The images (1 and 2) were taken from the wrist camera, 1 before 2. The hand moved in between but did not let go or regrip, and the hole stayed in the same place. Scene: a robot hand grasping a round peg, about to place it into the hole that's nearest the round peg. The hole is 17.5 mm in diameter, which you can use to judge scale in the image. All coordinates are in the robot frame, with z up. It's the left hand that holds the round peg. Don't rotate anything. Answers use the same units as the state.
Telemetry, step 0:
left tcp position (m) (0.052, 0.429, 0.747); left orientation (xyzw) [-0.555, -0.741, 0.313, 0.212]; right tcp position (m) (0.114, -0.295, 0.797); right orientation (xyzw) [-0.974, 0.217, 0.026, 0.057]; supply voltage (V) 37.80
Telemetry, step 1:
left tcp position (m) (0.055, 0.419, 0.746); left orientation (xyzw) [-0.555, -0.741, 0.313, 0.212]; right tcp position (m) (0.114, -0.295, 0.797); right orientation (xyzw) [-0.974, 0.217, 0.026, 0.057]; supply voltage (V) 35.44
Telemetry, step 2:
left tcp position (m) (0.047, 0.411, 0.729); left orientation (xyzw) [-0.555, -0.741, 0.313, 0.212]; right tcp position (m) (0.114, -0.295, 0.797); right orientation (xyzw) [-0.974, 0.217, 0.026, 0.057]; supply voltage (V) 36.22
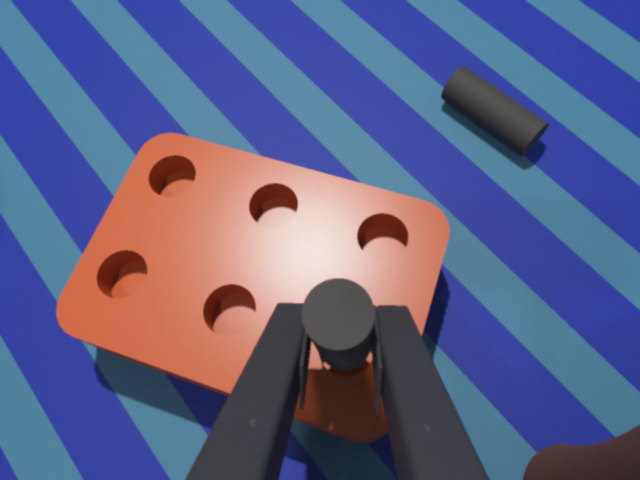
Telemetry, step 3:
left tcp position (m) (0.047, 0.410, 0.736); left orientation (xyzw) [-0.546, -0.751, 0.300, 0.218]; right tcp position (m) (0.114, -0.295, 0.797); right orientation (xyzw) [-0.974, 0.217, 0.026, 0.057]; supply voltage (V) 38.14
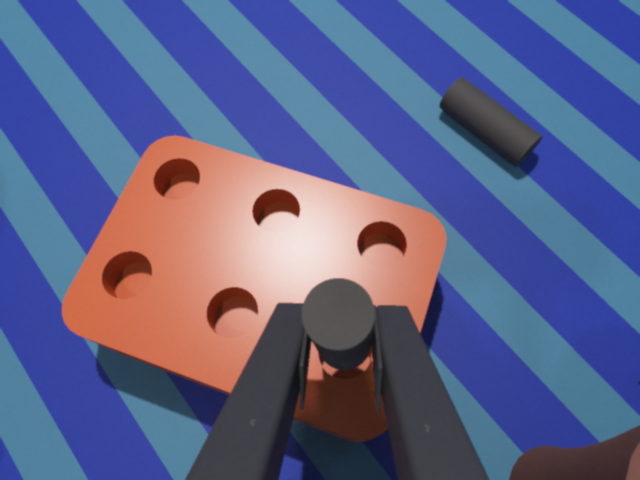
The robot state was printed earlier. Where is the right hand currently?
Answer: (0.114, -0.295, 0.797)
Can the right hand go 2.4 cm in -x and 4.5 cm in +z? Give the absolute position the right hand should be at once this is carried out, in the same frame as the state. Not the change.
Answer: (0.090, -0.295, 0.842)
